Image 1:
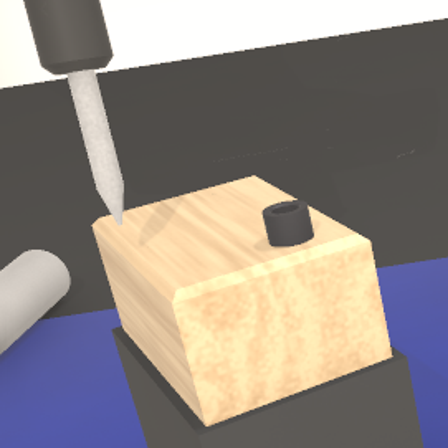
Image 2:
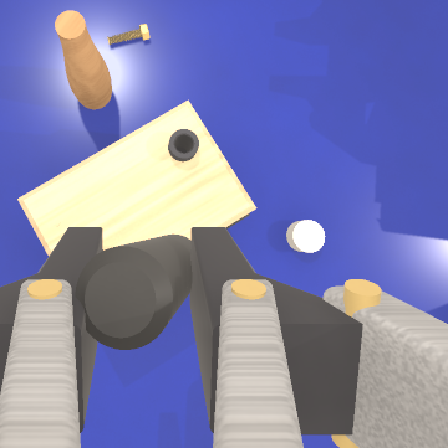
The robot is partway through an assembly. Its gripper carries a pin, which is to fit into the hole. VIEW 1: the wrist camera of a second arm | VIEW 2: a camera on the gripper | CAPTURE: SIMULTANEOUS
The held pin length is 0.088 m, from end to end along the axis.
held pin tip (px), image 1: (120, 225)
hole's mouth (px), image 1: (284, 208)
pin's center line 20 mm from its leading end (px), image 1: (95, 128)
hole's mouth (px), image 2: (184, 143)
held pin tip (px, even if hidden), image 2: (188, 253)
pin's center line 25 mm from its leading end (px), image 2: (178, 260)
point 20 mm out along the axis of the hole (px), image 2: (189, 130)
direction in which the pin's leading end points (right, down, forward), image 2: [0.18, 0.16, 0.97]
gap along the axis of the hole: 1.0 mm
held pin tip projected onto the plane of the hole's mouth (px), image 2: (188, 253)
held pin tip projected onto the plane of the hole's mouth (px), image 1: (121, 229)
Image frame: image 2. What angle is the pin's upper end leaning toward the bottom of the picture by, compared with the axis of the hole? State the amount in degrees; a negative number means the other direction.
+2.3
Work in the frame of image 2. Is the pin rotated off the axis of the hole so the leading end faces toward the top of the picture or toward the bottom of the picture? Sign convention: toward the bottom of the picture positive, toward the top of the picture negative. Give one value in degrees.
-2.3
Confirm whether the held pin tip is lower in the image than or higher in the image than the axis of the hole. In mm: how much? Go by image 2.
34.1 mm lower
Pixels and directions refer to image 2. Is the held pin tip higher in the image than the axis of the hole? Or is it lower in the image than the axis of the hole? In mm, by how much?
34.1 mm lower
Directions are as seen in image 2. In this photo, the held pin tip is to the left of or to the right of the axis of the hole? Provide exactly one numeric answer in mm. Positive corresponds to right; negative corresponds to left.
+0.8
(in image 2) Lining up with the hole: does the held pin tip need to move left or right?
left
